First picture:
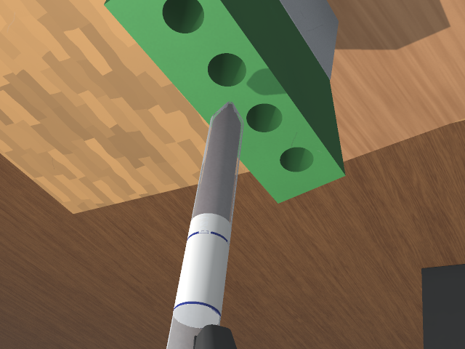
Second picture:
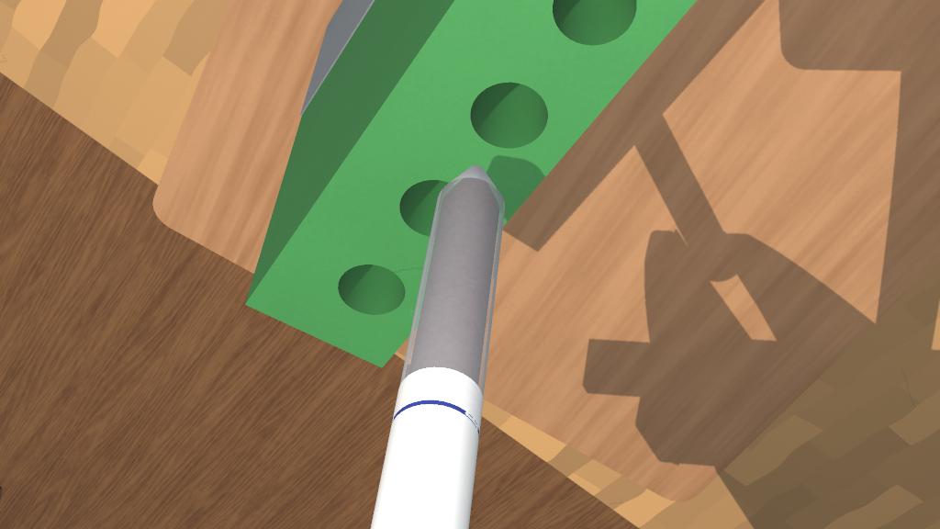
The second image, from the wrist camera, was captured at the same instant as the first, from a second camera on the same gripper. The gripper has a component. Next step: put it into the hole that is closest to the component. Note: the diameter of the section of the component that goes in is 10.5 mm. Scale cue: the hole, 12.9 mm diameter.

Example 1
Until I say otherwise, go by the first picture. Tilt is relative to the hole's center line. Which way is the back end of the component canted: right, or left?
It's canted left.

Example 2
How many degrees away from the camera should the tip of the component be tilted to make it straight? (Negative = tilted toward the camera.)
2°

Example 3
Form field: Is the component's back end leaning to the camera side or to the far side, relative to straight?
The back end leans 2° to the far side.

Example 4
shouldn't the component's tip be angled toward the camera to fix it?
no

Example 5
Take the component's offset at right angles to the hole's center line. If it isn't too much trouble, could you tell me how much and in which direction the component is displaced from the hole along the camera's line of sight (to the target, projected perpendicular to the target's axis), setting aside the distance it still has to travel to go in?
6 mm away from the camera

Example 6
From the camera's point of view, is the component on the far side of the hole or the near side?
The far side

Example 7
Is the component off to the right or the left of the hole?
It's off to the right.

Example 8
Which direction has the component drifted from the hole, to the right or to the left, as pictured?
It has drifted to the right.
